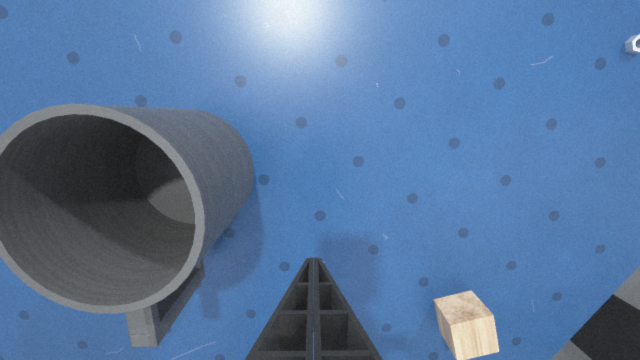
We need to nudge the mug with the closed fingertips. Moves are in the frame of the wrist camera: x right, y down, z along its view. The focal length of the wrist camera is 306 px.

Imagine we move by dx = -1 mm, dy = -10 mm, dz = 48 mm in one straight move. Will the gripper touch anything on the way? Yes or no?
No
